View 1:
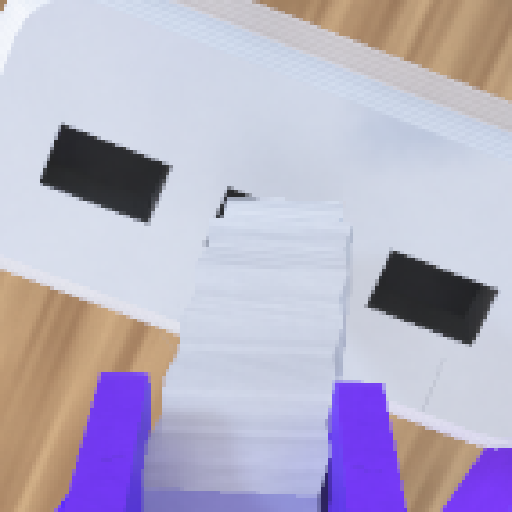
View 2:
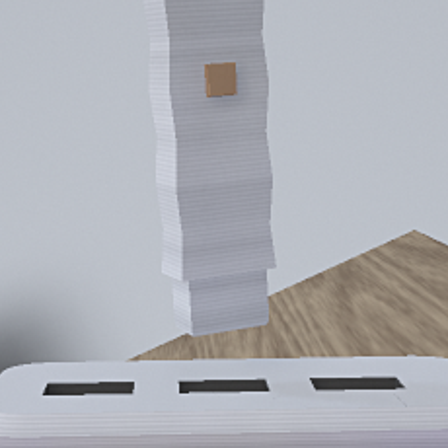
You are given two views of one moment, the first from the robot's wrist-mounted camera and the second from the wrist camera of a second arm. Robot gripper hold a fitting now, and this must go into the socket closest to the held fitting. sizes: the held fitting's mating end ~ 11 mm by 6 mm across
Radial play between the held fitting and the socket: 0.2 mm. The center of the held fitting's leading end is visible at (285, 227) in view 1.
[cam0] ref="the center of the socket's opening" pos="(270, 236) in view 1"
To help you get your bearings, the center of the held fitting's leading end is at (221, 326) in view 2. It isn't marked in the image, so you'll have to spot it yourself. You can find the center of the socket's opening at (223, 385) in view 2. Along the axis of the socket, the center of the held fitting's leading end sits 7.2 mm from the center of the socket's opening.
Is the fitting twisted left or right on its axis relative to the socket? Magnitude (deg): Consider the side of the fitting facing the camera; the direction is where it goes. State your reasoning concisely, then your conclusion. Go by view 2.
Across its tip, its midline runs from (185, 332) to (257, 320)
Matched to the socket, that would run from (182, 328) to (261, 323)
So it's rolled about 21° right
Answer: Right, 21 deg
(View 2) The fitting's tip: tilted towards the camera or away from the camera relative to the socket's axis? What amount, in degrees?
Away, 3 deg
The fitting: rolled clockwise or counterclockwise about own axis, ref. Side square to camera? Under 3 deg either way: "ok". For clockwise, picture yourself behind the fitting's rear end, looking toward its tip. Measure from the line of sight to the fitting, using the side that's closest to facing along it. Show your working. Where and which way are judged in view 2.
Across its tip, its midline runs from (185, 332) to (257, 320)
Square to the camera, that would run from (182, 328) to (261, 323)
So it's rolled about 23° counterclockwise
Answer: Counterclockwise
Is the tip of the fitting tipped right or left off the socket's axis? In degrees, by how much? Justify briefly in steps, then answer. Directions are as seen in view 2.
Tip at (221, 326)
30 mm back along its center line: (208, 92)
If it were straight, that would be at (220, 91)
The difference has a component of 11.2 px left
At about 7.99 px/mm, that's 11.2 / 7.99 = 1.4 mm
Its rear end leans asin(1.4 / 30) = 3° that way, so its tip points right
Answer: Right, 3 deg
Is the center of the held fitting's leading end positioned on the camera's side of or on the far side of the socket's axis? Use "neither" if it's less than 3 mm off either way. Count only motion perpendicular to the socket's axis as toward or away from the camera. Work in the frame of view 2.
Far side
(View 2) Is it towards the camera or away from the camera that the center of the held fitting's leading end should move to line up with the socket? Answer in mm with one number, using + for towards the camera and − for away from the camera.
3.8
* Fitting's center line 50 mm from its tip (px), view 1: (241, 468)
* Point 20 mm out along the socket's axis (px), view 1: (269, 309)
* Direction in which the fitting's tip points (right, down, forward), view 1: [0.11, -0.41, 0.90]
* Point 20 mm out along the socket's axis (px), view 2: (222, 232)
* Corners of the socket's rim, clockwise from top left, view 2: (179, 381), (264, 379), (268, 391), (180, 392)
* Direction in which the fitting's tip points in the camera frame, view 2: [0.06, 0.95, 0.30]
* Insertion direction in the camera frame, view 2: [0.01, 0.97, 0.25]
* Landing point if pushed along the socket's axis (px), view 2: (222, 379)
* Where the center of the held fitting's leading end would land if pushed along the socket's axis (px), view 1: (284, 203)
